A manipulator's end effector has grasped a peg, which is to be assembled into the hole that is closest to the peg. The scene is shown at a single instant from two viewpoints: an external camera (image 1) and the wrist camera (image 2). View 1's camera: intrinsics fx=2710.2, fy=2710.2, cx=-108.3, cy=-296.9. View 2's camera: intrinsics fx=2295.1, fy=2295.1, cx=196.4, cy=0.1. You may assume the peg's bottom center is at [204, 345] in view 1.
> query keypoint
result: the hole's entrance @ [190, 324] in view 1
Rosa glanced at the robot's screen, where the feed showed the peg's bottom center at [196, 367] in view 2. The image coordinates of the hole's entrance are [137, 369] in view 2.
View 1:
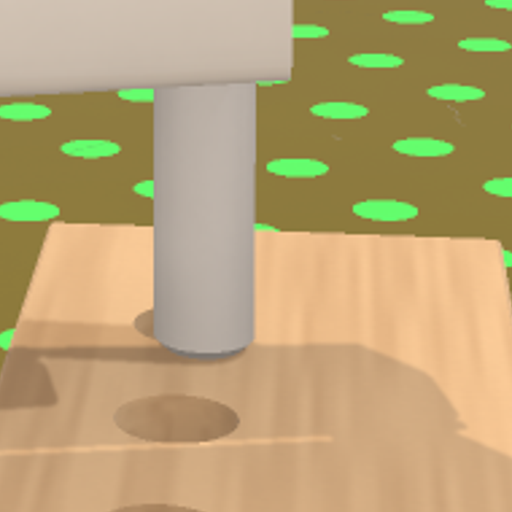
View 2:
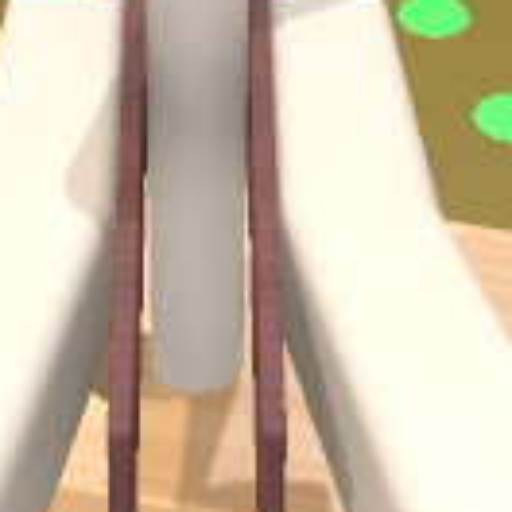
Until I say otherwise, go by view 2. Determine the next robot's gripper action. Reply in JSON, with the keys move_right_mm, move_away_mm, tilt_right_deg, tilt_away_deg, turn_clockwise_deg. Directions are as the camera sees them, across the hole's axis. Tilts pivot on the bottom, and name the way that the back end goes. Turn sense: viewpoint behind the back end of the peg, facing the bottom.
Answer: {"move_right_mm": -4.6, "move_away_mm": 0.0, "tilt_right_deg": 0, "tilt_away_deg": 0, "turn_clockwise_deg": 0}
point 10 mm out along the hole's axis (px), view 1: [190, 190]
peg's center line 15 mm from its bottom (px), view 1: [204, 139]
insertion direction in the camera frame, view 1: [0.01, 0.99, 0.13]
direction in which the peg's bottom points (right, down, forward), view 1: [0.01, 0.99, 0.13]
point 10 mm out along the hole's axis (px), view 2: [135, 273]
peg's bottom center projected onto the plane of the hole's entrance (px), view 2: [196, 368]
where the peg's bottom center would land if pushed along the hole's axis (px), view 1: [204, 347]
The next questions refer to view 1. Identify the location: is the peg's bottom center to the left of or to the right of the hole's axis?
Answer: right
